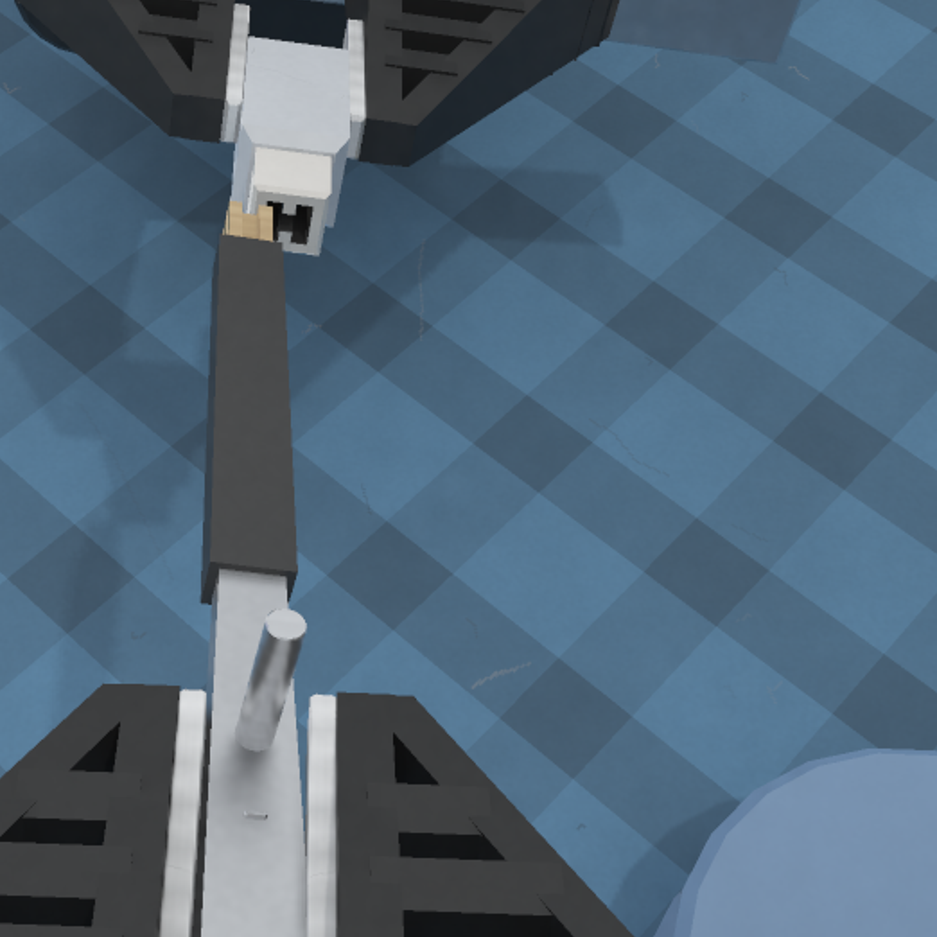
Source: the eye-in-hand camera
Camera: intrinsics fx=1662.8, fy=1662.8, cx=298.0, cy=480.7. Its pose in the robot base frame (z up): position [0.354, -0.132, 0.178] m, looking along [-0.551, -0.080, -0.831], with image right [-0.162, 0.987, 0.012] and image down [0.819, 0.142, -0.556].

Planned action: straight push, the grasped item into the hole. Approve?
Not yet. Tilt the grasped item's rear end 2° left, pivoting on its tip. Turn it 3° counterclockwise, as seen from its rear end. Shift the grasped item 3.5 mm right and 1.7 mm to the far side. Then guide it straight in.
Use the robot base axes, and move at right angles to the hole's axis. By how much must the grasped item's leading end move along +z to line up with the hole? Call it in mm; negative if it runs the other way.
-1.8
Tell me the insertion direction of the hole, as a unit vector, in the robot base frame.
[-0.97, -0.14, -0.22]
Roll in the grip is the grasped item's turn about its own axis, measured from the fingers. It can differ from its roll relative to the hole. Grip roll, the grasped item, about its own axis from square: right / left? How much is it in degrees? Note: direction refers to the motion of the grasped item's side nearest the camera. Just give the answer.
9° right
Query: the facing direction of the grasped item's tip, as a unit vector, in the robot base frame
[-0.96, -0.18, -0.22]
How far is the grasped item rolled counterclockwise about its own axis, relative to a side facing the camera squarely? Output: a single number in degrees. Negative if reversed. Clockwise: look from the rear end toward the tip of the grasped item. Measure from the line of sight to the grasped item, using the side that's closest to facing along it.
-10
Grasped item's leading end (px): (247, 220)
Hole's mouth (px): (287, 223)
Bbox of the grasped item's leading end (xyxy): [222, 200, 272, 240]
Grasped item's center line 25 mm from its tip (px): (247, 412)
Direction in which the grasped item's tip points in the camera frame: [-0.02, -0.69, 0.73]
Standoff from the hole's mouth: 2.5 mm
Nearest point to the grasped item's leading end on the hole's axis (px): (286, 239)
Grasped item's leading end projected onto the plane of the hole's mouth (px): (248, 204)
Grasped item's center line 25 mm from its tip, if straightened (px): (234, 412)
